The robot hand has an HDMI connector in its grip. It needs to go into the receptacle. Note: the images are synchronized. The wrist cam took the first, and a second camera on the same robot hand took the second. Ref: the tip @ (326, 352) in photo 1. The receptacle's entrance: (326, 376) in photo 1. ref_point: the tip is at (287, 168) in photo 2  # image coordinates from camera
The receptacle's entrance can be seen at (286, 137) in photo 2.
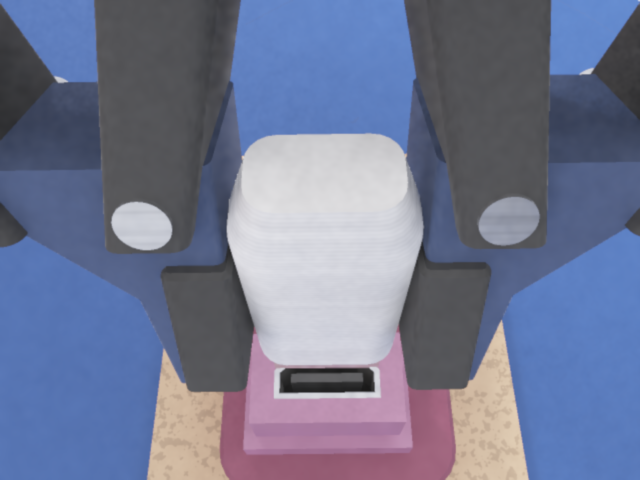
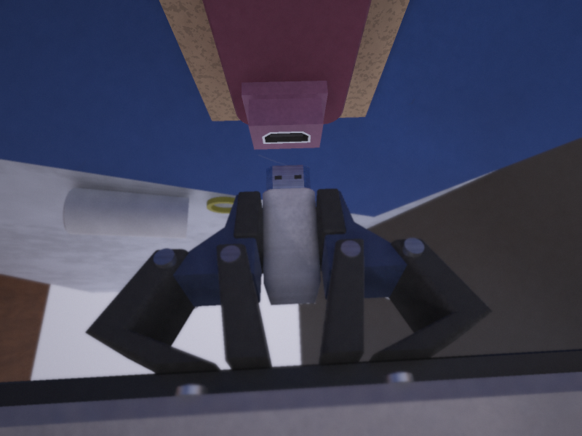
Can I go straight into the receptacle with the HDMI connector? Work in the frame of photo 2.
Yes. It's lined up and straight, so push it straight in.
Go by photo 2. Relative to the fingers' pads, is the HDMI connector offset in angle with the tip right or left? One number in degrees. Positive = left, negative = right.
0
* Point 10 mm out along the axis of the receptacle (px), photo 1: (326, 355)
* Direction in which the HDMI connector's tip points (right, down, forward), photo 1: [0.01, 0.49, 0.87]
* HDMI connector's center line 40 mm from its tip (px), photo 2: (292, 295)
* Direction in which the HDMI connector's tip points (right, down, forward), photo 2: [-0.05, -0.95, 0.30]
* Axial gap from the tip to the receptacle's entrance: 11.5 mm
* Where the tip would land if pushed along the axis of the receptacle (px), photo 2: (286, 137)
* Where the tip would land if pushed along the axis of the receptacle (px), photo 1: (326, 376)
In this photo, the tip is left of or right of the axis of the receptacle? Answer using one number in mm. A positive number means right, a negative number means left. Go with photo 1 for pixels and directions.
0.0
